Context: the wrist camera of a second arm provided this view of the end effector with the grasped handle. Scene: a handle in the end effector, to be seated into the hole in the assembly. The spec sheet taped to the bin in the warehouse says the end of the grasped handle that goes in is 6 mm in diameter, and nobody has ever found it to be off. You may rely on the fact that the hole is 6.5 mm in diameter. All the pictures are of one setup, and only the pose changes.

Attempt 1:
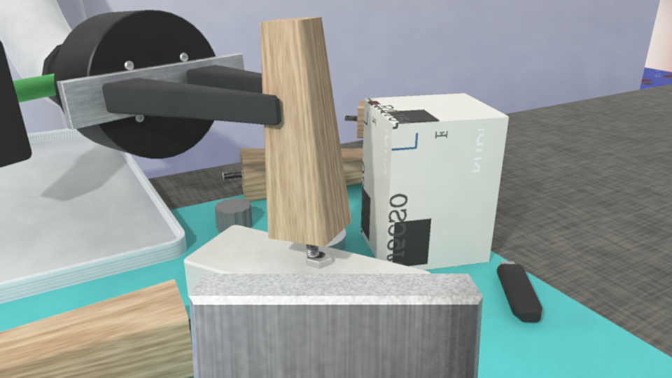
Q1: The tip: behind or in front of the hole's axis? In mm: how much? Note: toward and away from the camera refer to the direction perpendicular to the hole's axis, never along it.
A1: In front, 0.3 mm
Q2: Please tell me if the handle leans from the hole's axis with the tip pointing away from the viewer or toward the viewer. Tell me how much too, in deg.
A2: Toward, 4°
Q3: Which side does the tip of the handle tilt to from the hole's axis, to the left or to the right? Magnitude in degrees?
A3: Right, 4°
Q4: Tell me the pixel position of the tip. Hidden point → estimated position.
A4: (313, 254)

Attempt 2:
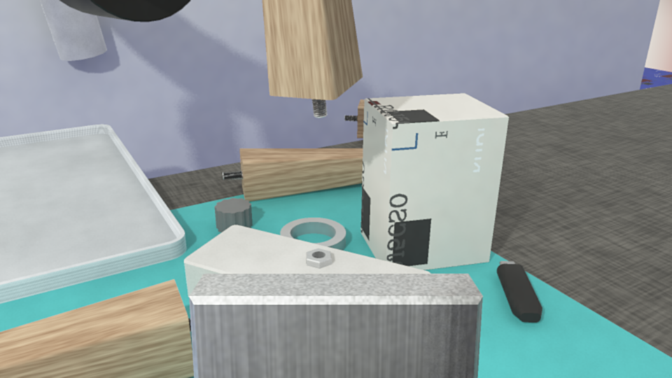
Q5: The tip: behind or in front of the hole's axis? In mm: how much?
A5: In front, 0.5 mm
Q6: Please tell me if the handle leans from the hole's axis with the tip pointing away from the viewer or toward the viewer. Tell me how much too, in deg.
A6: Away, 6°
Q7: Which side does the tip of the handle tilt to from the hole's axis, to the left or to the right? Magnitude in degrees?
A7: Right, 6°
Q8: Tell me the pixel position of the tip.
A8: (320, 115)

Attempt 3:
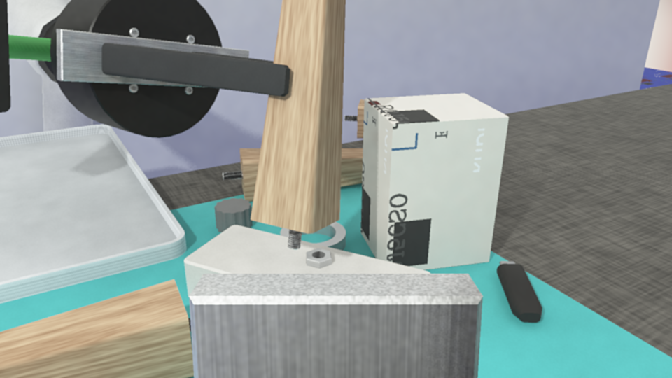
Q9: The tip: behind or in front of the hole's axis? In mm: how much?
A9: In front, 13.3 mm
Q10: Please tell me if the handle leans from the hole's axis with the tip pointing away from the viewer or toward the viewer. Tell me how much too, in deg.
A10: Toward, 10°
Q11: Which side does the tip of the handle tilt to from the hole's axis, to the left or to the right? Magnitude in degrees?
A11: Left, 6°
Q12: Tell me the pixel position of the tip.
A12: (294, 247)

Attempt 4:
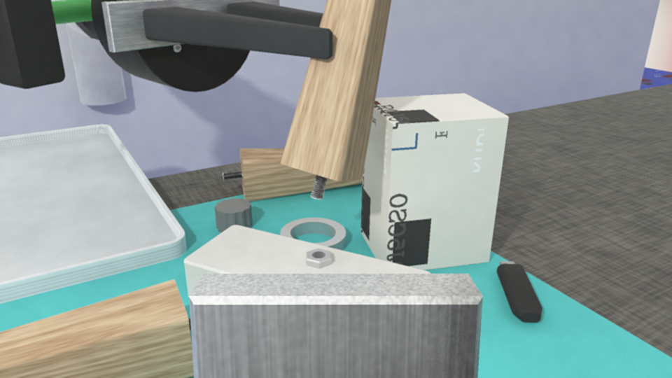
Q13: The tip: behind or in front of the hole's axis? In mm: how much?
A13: Behind, 3.8 mm
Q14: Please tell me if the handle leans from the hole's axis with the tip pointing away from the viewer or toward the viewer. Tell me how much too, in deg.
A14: Toward, 12°
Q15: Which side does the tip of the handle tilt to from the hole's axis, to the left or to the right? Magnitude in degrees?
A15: Left, 13°
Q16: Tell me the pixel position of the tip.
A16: (316, 197)

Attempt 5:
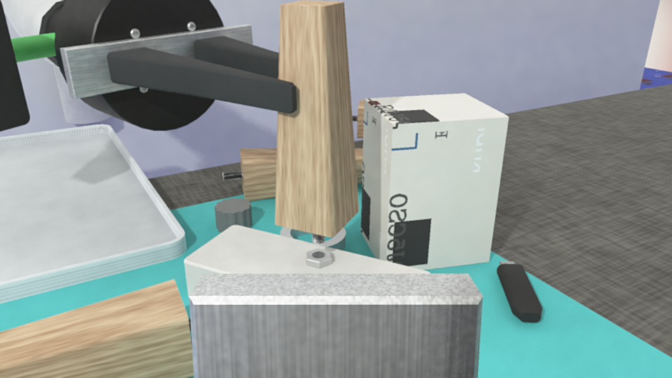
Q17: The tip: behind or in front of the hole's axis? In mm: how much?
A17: Behind, 0.2 mm
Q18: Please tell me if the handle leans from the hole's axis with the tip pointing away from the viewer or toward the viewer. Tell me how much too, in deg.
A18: Away, 1°
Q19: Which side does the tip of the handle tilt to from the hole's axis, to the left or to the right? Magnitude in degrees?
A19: Right, 1°
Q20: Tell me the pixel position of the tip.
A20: (318, 241)
